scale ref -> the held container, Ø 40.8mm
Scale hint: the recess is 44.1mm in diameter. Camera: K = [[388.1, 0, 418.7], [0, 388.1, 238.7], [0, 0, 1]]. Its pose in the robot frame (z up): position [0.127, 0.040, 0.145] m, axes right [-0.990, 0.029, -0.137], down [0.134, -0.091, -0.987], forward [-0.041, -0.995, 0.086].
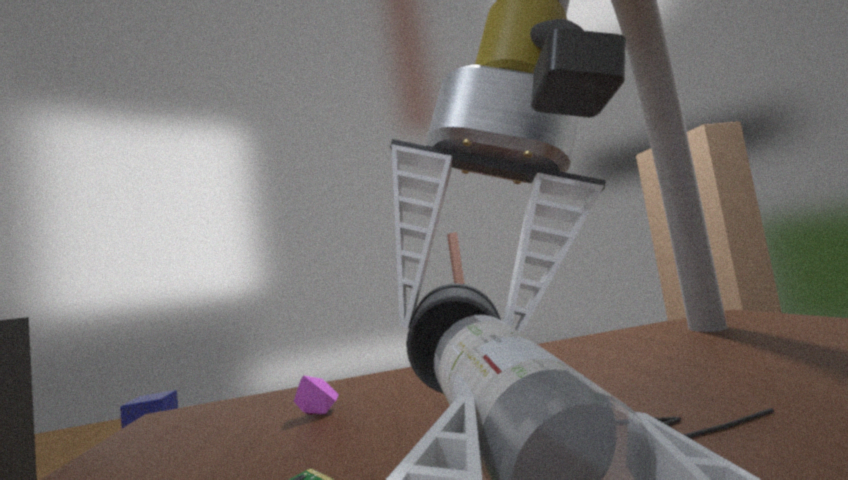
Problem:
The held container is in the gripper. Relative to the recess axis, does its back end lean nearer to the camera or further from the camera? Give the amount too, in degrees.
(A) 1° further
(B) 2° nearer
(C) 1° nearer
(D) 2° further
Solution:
D

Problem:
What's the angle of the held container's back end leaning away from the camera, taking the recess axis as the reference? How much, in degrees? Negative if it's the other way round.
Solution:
2

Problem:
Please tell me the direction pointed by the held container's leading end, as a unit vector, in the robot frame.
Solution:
[0.10, -0.98, 0.14]

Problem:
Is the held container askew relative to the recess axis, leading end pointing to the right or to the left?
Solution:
left

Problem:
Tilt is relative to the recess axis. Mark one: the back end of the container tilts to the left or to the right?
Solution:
right

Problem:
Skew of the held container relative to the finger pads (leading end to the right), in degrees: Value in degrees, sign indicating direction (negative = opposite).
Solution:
-14

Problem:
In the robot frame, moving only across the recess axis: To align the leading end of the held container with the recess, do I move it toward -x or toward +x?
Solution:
+x

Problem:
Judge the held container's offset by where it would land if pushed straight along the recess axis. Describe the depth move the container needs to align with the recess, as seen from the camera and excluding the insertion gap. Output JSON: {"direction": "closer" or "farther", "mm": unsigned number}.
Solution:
{"direction": "closer", "mm": 3.0}

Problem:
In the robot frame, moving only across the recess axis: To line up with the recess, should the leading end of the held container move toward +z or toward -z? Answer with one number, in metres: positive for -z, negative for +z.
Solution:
-0.0038

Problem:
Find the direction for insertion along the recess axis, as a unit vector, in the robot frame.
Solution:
[-0.14, -0.99, 0.09]
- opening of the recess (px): [455, 346]
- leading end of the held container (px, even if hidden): [477, 359]
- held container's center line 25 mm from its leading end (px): [497, 380]
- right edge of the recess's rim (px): [502, 345]
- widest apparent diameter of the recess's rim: 93 px
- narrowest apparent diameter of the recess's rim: 90 px
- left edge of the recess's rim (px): [410, 348]
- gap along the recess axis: 0.0100 m
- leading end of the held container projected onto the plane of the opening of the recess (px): [476, 352]
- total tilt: 14°
